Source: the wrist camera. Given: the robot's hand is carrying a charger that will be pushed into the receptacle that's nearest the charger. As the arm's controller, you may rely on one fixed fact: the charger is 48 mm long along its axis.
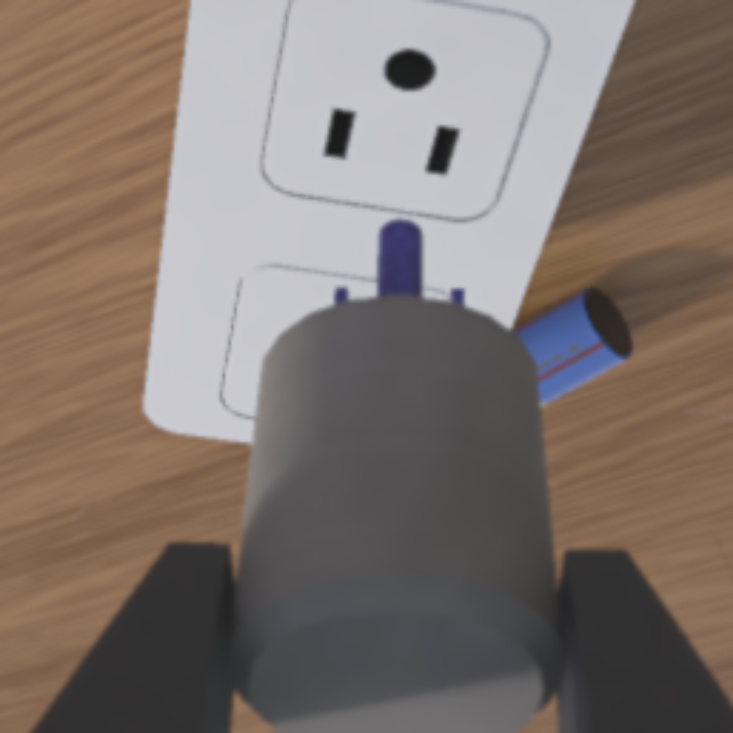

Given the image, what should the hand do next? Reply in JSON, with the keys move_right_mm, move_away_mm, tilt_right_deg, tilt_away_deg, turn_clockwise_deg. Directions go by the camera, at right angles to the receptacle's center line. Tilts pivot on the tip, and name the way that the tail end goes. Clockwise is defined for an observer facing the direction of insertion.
{"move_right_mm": -0.4, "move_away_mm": -5.0, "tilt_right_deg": 0, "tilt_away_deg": 0, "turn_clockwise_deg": 11}

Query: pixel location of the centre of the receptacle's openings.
(399, 109)

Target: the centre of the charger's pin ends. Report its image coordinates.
(400, 271)

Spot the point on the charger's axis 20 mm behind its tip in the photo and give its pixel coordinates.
(398, 416)

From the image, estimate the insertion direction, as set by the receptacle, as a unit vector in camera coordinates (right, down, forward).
[0.02, -0.66, 0.75]

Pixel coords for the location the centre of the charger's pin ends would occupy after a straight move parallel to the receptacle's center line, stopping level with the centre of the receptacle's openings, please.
(402, 142)

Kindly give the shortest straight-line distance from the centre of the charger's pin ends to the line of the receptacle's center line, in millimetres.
5.0 mm
